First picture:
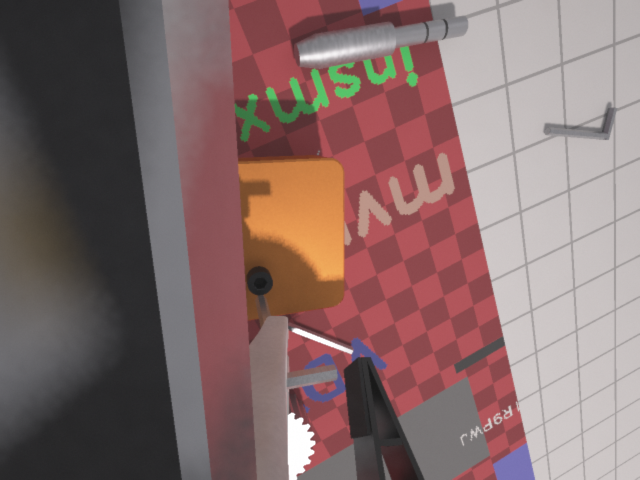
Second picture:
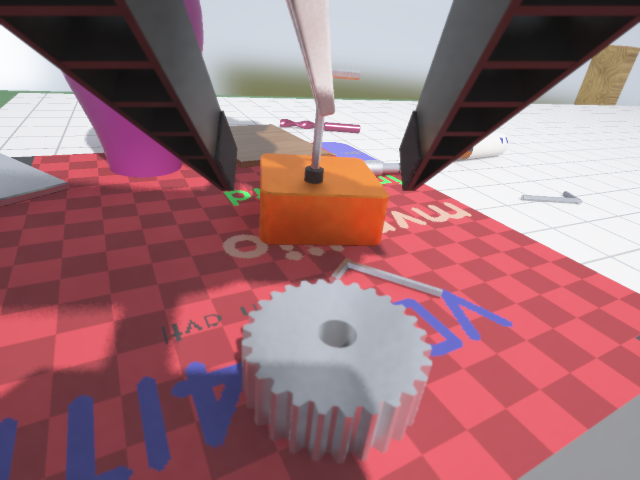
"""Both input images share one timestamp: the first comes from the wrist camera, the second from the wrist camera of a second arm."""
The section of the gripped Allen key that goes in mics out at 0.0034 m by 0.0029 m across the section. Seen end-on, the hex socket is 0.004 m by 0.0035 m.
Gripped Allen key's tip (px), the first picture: (260, 299)
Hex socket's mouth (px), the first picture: (260, 283)
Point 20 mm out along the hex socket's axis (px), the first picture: (269, 315)
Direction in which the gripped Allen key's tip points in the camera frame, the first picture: [-0.27, -0.35, 0.90]
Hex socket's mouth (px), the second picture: (314, 168)
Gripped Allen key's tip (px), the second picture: (315, 168)
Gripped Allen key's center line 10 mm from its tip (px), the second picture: (317, 143)
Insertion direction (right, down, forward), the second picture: [-0.09, 0.87, 0.48]
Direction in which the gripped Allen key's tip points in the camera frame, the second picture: [-0.09, 0.83, 0.55]
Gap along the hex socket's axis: 2 mm
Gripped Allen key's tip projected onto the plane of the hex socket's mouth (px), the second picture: (314, 172)
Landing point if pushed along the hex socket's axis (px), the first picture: (260, 297)

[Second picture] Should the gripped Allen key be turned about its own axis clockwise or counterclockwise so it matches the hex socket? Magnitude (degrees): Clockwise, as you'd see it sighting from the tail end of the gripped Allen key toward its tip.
2° counterclockwise

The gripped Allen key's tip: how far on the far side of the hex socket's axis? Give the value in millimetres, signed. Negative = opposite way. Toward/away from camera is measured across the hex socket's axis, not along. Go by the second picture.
-4

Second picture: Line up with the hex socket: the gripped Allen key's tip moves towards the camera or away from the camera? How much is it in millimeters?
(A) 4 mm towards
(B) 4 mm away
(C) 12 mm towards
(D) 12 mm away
B

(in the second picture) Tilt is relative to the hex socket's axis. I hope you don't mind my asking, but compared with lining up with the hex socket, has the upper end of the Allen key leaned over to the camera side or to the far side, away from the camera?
Camera side

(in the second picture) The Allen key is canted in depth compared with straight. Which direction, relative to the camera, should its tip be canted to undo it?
Toward the camera
